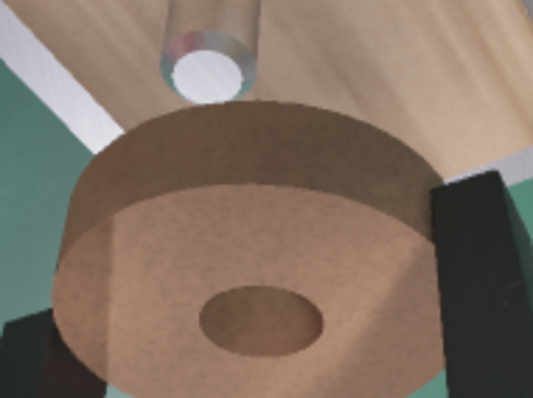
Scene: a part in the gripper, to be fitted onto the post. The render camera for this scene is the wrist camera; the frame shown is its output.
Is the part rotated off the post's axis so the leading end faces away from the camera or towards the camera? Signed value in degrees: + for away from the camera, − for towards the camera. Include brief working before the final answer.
If it were straight, the part would be seen about 48° from end-on
It's seen about 51° from end-on
Its tail end leans 51 - 48 = 3° away from the camera, so its leading end points towards the camera
So: -3
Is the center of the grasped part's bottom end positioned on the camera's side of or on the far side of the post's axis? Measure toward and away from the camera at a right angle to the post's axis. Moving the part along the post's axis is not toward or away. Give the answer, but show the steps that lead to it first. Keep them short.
Leading end at (266, 241), post at (207, 78)
Gap along the axis ≈ 32.3 mm
Pushed straight on, it lands at (274, 73)
Its miss has a component of 10.5 px towards the camera
Scale that way ≈ 5.47 px/mm
Offset = 10.5 / 5.47 = 1.9 mm
So: Camera's side
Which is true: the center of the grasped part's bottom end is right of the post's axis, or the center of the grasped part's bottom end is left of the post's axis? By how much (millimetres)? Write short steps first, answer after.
Leading end at (266, 241), post at (207, 78)
Gap along the axis ≈ 32.3 mm
Pushed straight on, it lands at (274, 73)
Its miss has a component of 66.1 px right
Scale that way ≈ 7.05 px/mm
Offset = 66.1 / 7.05 = 9.4 mm
So: 9.4 mm right
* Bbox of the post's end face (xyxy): [173, 50, 241, 104]
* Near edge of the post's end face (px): (209, 50)
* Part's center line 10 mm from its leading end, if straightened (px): (263, 304)
